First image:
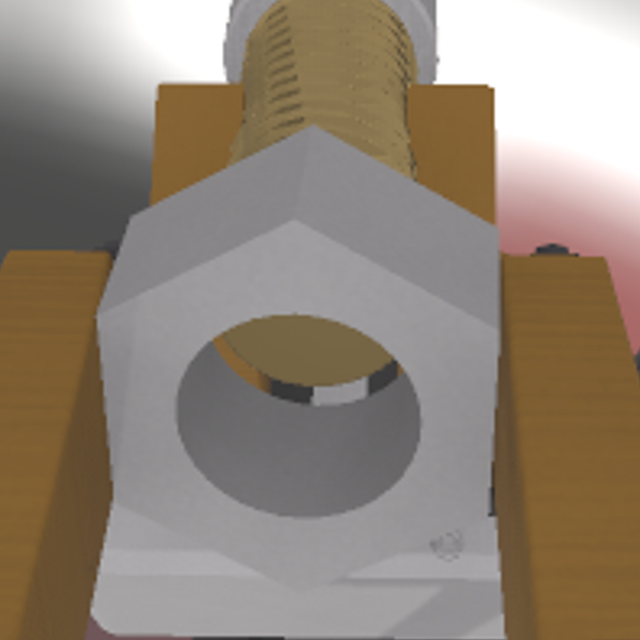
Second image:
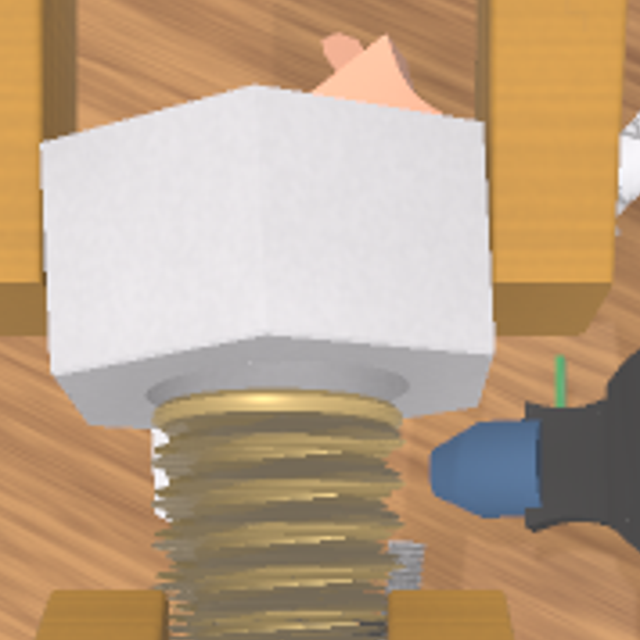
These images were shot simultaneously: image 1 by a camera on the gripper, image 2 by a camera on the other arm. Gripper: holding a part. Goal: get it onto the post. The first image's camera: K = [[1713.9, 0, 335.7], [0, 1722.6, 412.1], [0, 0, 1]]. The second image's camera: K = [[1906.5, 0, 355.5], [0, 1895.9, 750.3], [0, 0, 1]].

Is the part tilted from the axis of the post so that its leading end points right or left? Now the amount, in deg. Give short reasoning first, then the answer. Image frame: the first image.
Leading end at x=315, y=312
10 mm back along its center line: x=305, y=373
If it were straight, that would be at x=311, y=377
The difference has a component of 5.9 px left
At about 11.72 px/mm, that's 5.9 / 11.72 = 0.5 mm
Its tail end leans asin(0.5 / 10) = 3° that way, so its leading end points right
=> 3 deg right
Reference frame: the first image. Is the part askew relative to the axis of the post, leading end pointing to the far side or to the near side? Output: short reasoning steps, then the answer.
Leading end at x=315, y=312
10 mm back along its center line: x=305, y=373
If it were straight, that would be at x=311, y=377
The difference has a component of 3.6 px to the near side
At about 9.55 px/mm, that's 3.6 / 9.55 = 0.4 mm
Its tail end leans asin(0.4 / 10) = 2° that way, so its leading end points to the far side
=> Far side
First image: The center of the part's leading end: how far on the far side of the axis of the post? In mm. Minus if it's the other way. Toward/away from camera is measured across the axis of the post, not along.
0.0
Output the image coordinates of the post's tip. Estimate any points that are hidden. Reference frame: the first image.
x=315, y=304
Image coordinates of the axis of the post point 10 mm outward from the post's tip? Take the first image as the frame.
x=311, y=368
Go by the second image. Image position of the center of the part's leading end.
x=278, y=392
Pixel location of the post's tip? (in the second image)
x=278, y=409
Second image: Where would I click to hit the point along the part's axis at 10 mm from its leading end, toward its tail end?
x=272, y=264
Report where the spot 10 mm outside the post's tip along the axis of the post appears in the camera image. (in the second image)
x=278, y=279
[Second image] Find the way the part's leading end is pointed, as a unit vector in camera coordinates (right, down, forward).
[0.05, 1.00, -0.03]
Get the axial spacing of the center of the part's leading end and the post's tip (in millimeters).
1.3
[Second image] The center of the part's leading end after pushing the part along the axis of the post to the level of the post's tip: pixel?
x=278, y=409
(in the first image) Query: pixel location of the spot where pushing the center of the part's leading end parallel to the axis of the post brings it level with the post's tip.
x=315, y=304
